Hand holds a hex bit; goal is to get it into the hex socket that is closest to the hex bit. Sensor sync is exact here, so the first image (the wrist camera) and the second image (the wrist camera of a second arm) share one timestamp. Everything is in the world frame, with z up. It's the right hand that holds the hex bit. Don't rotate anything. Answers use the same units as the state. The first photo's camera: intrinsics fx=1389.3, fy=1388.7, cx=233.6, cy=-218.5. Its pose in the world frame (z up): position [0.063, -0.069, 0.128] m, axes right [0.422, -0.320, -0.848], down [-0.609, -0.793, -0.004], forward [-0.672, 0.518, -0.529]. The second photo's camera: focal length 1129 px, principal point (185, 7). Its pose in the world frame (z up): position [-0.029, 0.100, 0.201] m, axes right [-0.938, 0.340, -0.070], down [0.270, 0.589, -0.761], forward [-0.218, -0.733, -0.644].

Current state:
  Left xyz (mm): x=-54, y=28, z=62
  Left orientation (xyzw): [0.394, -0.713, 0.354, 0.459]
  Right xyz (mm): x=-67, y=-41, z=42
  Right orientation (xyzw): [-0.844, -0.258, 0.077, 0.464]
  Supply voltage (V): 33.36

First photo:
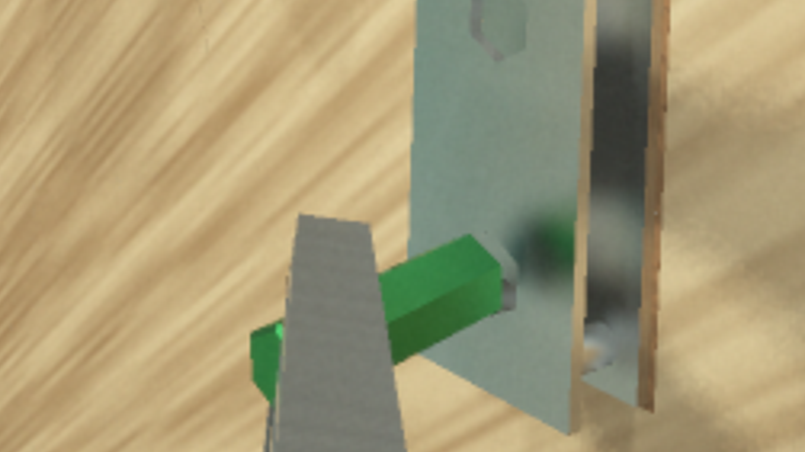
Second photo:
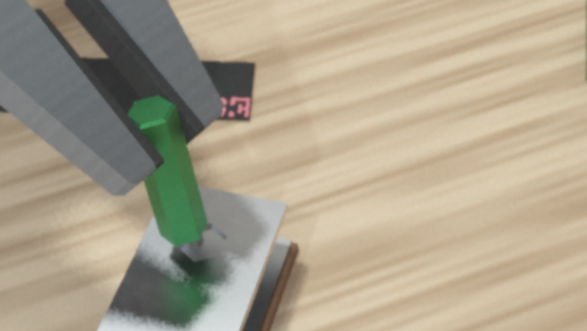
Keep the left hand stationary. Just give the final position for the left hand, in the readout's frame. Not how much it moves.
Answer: x=-54, y=28, z=62
